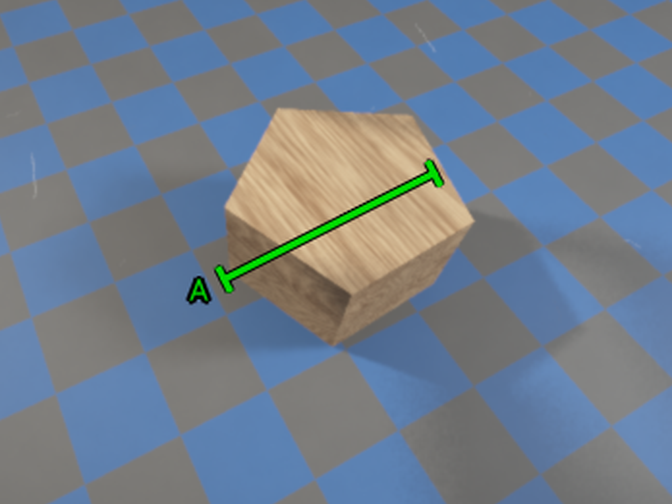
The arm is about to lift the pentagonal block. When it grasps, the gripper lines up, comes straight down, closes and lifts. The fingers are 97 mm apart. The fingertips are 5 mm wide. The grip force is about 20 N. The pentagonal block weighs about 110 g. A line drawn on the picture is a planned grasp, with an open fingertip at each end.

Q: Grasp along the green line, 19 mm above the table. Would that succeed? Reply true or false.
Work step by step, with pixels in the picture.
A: Open fingertips: (224, 279) and (434, 173)
Way in: clear.
The fingers overlap it by 23 mm from their tips.
Width at the pads: 73 mm
Once gripped, the pads press on it about 20° from head-on.
Weight: about 110 g
Center of mass: (338, 219), 0 mm horizontally from the middle of where it's gripped
The pads can hold that.
Answer: true
